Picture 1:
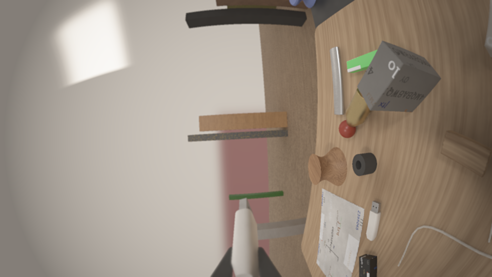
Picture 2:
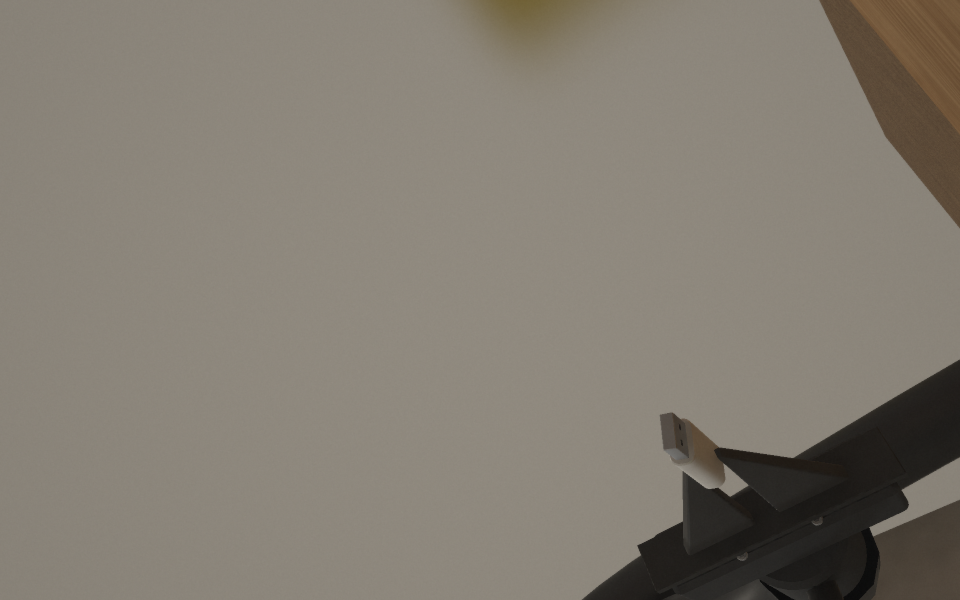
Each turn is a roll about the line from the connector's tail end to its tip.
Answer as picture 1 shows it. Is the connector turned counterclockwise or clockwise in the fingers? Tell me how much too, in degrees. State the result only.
counterclockwise, 18.3°

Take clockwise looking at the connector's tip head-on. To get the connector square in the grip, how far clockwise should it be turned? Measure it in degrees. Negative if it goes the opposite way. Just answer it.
-18.3

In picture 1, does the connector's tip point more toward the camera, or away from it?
away

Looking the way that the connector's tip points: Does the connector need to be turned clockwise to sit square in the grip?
yes

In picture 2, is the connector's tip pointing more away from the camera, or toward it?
toward
